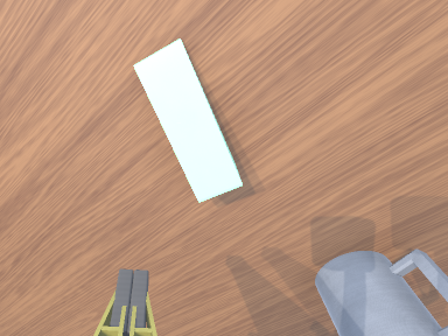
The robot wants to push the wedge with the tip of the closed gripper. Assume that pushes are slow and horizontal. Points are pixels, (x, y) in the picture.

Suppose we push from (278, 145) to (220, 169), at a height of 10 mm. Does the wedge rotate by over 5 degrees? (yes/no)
yes
